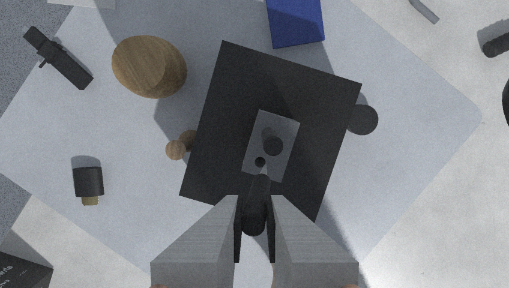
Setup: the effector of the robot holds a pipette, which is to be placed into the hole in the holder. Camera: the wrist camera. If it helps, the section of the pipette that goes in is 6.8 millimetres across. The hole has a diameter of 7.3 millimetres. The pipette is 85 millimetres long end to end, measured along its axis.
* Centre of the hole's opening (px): [260, 162]
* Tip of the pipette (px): [265, 165]
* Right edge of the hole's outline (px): [265, 162]
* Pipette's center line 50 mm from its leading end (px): [259, 193]
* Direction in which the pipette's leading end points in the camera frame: [0.09, -0.22, 0.97]
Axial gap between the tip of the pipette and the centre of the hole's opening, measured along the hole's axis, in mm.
Hard to tell when looking along the axis: probably 0 to 9 mm. A side view would settle it.
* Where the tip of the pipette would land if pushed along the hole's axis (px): [265, 164]
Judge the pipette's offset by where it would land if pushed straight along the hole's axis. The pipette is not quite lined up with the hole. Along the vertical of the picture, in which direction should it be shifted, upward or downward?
Upward
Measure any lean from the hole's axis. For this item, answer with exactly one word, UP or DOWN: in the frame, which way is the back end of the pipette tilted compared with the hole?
DOWN
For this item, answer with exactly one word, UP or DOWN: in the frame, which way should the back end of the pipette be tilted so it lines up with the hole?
UP
